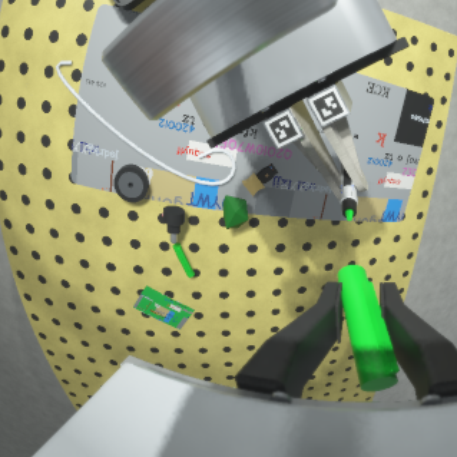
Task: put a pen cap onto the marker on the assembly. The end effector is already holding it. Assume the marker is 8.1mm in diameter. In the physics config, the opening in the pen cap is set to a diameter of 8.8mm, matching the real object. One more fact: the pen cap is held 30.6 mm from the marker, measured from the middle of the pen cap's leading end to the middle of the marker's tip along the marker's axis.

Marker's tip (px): (349,219)
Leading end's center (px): (351,273)
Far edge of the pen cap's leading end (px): (352,282)
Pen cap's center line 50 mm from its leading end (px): (377,376)
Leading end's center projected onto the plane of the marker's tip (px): (349,229)

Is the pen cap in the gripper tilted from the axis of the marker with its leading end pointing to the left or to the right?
Left

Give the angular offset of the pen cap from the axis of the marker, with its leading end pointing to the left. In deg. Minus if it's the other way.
7

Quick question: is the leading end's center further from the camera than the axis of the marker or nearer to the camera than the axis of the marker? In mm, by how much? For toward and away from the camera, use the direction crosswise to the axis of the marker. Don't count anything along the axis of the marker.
Further, 7 mm

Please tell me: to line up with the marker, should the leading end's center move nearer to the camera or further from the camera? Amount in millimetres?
Nearer, 7 mm

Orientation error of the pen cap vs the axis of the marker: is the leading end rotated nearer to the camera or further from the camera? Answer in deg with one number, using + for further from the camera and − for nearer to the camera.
0
